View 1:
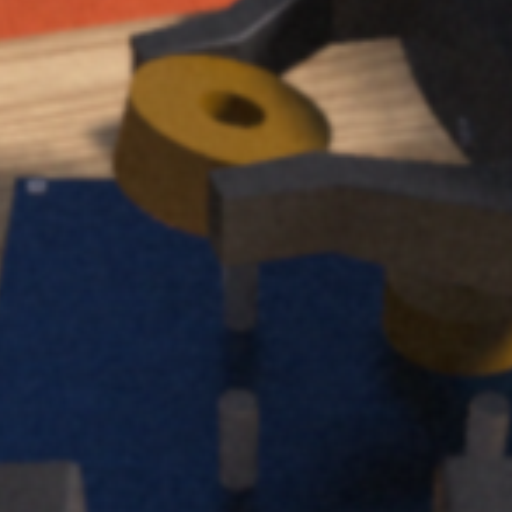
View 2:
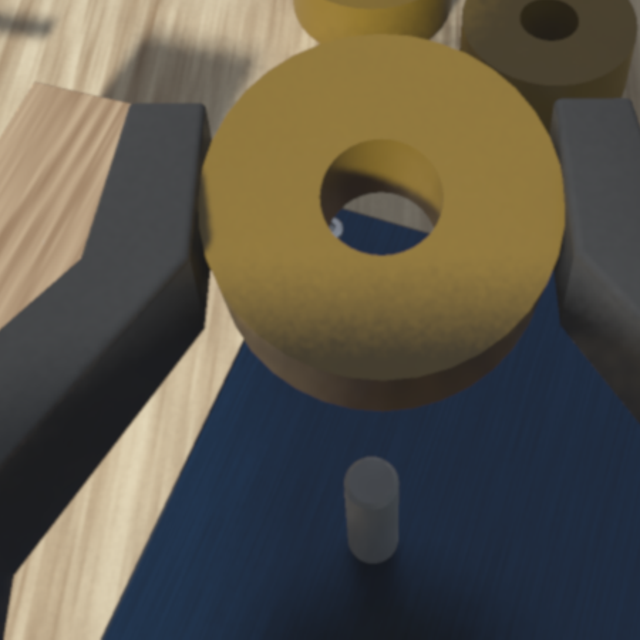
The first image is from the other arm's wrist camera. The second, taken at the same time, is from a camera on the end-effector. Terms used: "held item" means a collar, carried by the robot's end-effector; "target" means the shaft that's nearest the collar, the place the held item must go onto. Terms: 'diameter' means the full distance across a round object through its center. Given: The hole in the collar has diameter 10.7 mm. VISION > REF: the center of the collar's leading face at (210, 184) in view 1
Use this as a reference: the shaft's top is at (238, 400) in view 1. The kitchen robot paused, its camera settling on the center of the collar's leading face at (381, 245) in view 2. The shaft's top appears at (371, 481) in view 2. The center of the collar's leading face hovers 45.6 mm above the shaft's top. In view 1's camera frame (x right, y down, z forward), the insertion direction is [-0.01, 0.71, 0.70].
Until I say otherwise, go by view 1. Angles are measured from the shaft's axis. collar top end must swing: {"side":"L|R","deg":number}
{"side":"L","deg":14}
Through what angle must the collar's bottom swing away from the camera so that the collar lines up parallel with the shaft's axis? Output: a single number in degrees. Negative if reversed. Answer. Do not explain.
+5
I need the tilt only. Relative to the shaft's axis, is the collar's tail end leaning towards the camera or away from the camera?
Away
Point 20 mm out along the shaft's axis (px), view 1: (239, 311)
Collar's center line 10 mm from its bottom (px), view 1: (226, 128)
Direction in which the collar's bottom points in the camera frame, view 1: [-0.25, 0.75, 0.61]
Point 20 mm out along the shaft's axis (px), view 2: (369, 407)
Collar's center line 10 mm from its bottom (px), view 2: (381, 209)
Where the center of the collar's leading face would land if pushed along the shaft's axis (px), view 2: (383, 448)
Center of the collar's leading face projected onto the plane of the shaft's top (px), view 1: (212, 400)
